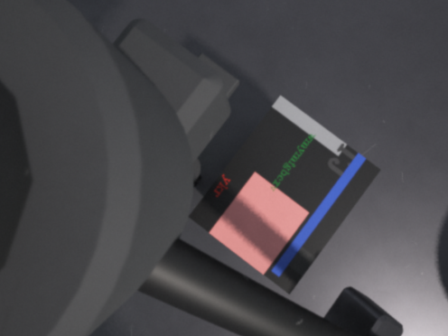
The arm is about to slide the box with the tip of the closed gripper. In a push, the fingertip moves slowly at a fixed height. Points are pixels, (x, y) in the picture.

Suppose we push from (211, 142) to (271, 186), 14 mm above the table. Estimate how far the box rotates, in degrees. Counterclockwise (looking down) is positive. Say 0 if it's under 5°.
0

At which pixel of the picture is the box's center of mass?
(278, 190)

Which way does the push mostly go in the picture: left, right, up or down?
right
